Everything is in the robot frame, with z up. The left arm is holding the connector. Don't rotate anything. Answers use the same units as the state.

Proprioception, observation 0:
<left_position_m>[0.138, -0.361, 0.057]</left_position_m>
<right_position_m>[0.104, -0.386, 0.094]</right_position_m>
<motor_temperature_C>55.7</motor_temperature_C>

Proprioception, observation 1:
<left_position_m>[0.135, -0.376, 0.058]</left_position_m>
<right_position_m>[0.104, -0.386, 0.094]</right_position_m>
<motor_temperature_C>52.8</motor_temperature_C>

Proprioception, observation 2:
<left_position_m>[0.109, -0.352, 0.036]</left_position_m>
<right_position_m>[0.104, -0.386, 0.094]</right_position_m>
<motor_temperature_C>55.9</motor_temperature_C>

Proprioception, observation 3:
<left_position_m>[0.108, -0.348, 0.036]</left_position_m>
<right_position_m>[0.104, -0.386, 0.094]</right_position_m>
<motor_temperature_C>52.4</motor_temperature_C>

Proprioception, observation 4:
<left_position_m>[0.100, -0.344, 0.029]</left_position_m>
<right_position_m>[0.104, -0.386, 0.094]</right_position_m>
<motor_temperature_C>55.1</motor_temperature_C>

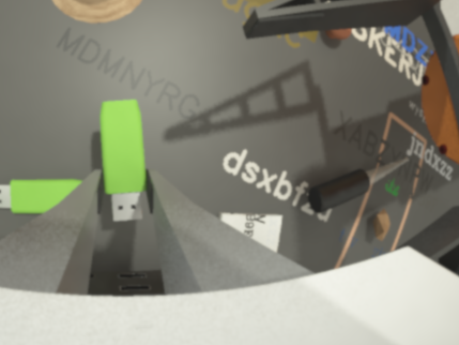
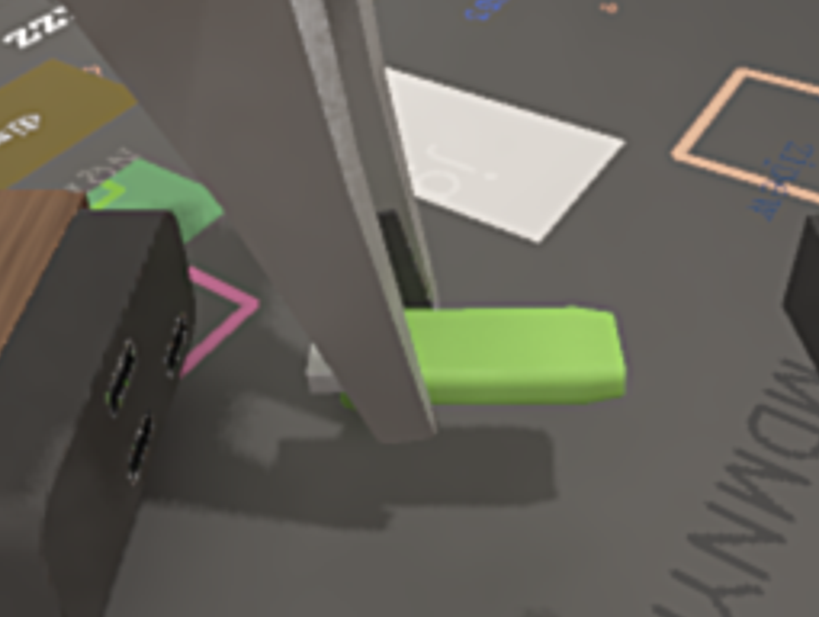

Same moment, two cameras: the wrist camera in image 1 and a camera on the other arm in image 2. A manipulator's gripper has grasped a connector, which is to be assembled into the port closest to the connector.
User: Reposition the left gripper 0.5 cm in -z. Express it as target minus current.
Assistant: [0.000, 0.000, -0.005]

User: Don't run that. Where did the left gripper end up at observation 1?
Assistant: [0.135, -0.376, 0.058]

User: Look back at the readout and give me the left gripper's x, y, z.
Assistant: [0.100, -0.344, 0.029]
